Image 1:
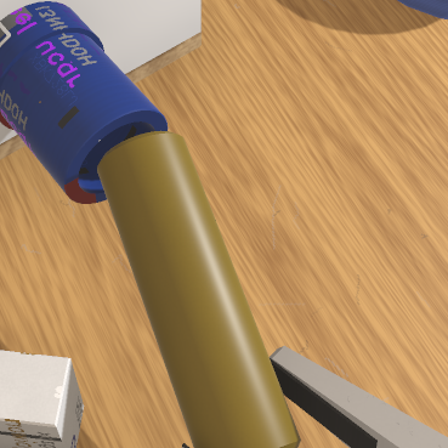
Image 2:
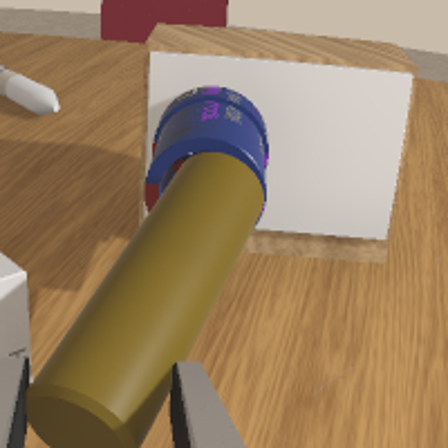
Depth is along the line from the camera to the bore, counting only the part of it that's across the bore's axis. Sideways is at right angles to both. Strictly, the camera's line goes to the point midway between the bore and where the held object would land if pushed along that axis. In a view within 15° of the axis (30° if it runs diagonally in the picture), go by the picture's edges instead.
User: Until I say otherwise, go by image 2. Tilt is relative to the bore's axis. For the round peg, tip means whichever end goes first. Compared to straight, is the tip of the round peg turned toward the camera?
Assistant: Yes
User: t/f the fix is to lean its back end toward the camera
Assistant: true
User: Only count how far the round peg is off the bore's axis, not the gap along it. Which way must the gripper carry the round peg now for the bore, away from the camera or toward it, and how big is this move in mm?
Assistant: Away from the camera, 5.3 mm.
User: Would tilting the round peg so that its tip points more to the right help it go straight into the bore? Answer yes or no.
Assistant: no
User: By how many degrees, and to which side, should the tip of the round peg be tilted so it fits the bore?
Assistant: 16° to the left
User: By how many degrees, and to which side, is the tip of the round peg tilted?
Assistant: 16° to the right
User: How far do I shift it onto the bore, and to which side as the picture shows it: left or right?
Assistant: 5.4 mm to the left
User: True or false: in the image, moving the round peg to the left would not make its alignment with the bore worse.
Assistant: True
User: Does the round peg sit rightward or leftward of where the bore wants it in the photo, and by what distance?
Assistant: Rightward, 5.4 mm
